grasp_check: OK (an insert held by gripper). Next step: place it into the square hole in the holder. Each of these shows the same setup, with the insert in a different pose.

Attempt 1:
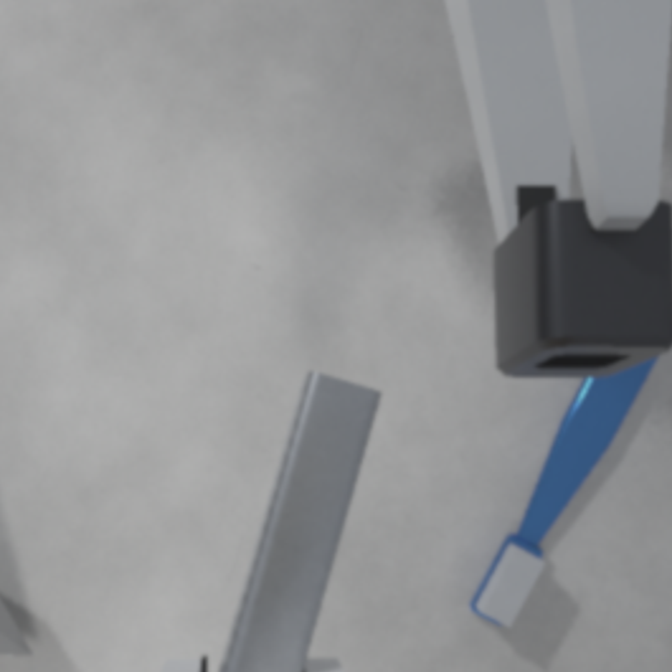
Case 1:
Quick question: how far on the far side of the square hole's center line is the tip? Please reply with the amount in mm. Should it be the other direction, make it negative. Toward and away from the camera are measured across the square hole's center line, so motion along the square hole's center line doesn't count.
-10
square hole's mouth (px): (580, 361)

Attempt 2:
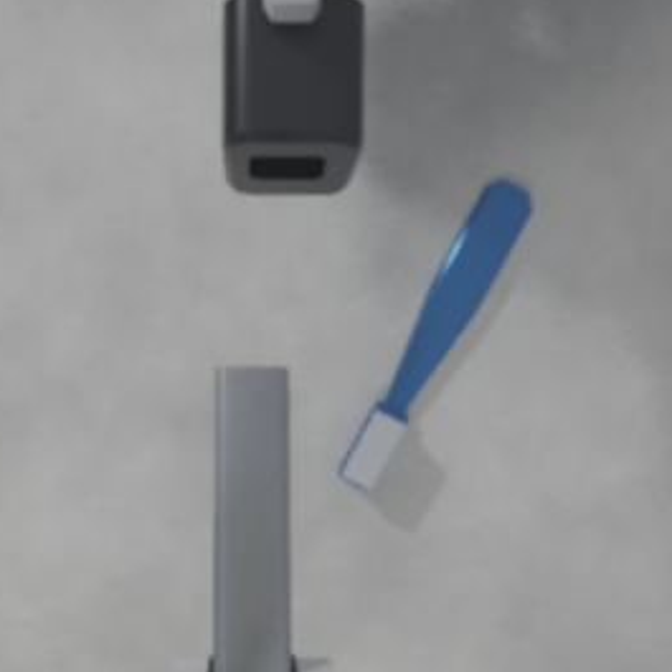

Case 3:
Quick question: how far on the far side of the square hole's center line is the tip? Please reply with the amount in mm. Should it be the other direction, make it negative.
-1

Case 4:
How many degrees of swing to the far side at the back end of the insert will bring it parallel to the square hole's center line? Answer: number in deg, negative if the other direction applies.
8
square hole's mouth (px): (286, 168)
